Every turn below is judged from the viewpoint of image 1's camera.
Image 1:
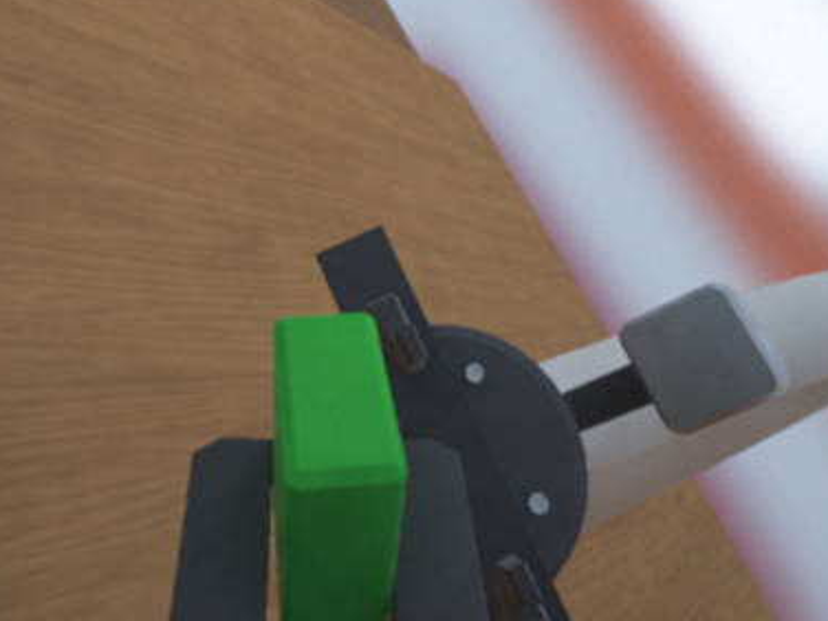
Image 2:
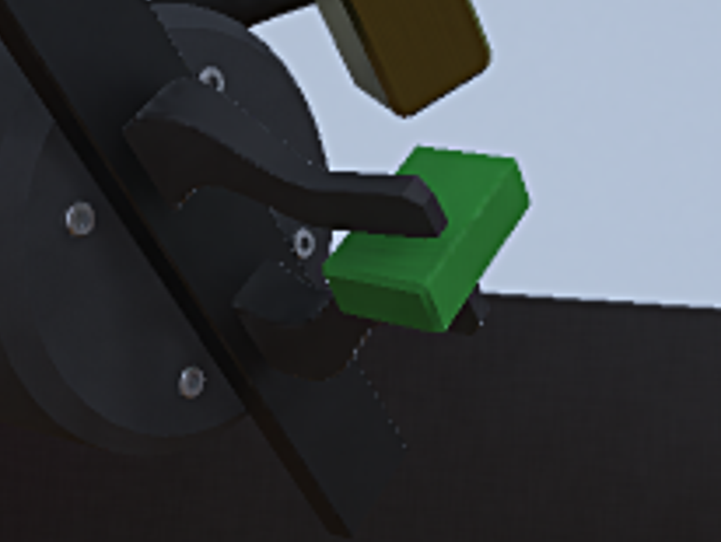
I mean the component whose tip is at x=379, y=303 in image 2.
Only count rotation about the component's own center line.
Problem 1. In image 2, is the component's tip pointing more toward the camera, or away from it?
toward
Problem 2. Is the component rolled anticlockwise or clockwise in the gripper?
anticlockwise
